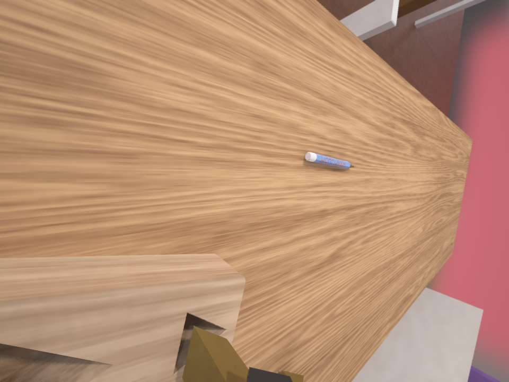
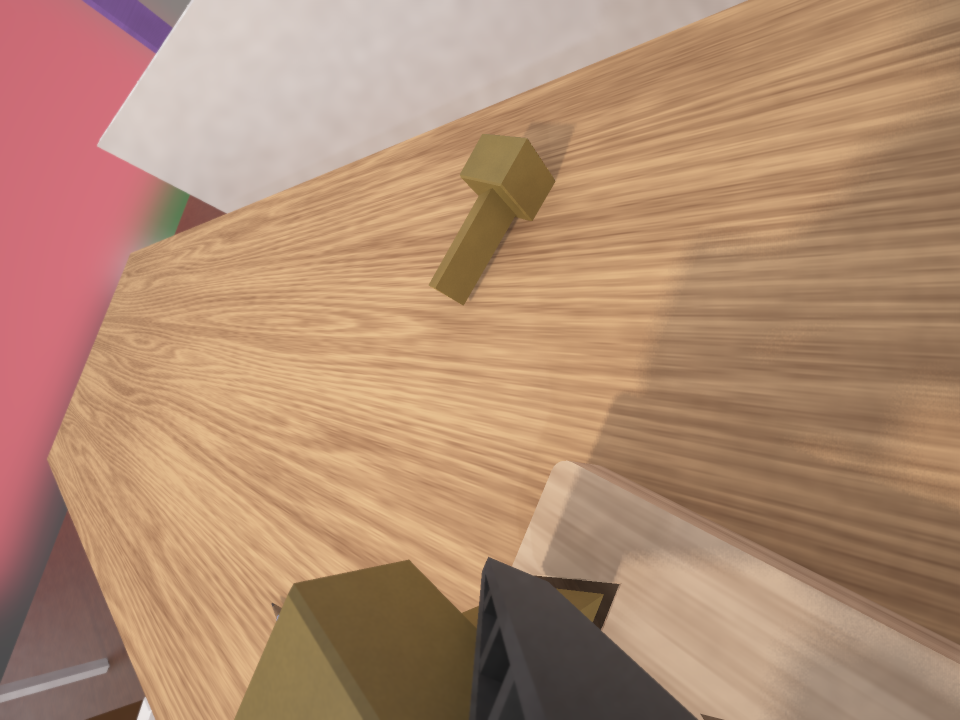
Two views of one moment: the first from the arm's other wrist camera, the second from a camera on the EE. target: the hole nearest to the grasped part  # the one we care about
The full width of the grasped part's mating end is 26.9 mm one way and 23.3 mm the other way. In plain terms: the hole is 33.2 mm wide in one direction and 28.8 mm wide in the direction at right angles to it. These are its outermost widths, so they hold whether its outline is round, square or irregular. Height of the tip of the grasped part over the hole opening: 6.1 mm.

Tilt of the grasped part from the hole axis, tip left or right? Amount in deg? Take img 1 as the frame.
0 degrees
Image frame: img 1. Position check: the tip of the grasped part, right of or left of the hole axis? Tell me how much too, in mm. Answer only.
0.0 mm
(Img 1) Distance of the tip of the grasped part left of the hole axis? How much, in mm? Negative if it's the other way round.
0.0
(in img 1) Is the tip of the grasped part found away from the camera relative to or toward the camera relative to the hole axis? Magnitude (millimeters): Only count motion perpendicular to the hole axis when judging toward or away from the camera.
0.1 mm toward
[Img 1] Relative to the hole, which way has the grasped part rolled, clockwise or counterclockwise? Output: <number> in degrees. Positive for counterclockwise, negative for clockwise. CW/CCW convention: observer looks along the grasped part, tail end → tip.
0
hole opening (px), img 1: [197, 339]
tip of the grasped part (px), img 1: [202, 346]
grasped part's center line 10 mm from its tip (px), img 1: [210, 361]
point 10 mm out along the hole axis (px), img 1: [205, 352]
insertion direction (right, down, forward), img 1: [-0.61, -0.13, 0.78]
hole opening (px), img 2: [573, 611]
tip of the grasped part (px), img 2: [565, 616]
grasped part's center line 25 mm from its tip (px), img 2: [529, 641]
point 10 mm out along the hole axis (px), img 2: [561, 619]
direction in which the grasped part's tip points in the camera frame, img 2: [0.57, 0.26, 0.78]
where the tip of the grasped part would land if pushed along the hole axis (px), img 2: [573, 612]
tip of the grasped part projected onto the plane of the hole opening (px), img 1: [197, 338]
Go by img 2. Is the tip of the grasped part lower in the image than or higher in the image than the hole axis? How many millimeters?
0.1 mm lower
